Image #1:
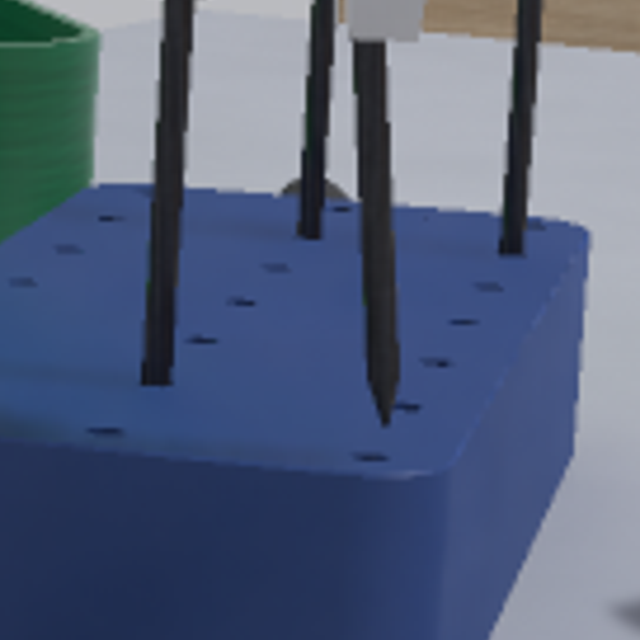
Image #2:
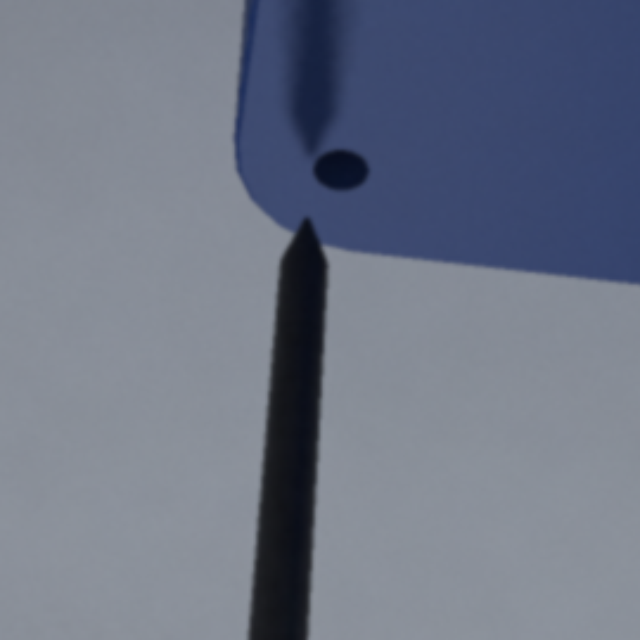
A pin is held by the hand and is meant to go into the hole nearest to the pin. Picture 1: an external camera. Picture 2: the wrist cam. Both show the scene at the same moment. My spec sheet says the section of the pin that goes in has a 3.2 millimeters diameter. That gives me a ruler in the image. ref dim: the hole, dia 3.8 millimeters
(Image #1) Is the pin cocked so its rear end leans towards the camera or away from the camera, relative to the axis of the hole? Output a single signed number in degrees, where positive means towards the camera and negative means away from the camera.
+1
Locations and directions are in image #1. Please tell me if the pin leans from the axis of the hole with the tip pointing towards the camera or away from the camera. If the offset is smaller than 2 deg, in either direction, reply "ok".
ok
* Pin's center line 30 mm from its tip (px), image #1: (372,120)
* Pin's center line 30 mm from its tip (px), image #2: (283,554)
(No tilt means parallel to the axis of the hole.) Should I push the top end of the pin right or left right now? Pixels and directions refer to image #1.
Right
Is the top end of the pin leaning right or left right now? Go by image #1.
Left
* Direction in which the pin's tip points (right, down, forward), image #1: [0.06, 0.98, 0.18]
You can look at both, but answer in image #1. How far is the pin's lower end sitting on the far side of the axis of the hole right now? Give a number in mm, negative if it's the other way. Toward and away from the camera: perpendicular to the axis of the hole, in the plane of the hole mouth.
-2
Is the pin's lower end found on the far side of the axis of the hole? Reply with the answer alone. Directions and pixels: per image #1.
No
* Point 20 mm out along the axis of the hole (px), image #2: (335,396)
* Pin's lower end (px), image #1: (385,427)
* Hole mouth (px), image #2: (341,170)
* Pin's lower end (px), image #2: (307,219)
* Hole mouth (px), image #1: (370,457)
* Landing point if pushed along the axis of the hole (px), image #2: (308,183)
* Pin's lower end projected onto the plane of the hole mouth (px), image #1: (383,462)
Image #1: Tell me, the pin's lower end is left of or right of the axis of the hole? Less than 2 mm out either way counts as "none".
none
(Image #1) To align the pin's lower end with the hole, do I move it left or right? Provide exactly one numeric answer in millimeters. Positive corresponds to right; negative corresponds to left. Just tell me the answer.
-1
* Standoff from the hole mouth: 3 mm
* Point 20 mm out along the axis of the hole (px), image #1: (384,254)
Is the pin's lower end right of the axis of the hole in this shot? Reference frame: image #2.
No
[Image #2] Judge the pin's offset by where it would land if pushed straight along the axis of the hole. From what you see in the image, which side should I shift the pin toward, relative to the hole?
The right
